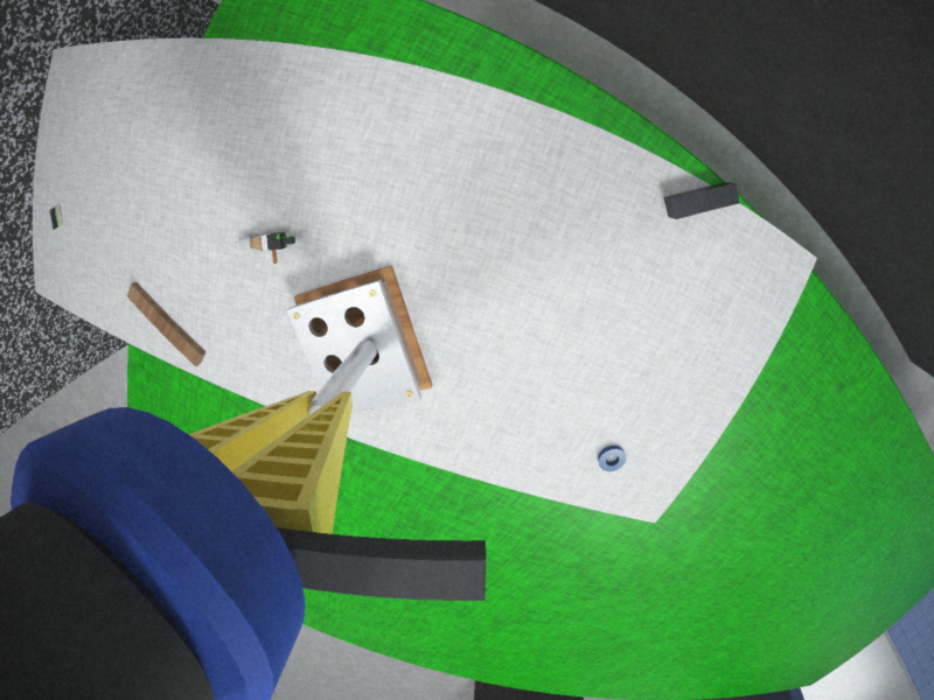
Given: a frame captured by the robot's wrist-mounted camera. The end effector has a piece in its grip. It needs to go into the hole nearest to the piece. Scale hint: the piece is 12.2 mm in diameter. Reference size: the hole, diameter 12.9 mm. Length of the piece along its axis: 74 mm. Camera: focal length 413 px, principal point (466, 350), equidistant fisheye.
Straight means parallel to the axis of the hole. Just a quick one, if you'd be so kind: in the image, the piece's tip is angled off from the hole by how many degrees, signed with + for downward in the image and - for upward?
+2°
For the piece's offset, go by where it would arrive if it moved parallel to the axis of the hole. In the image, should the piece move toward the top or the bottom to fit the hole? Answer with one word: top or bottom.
bottom
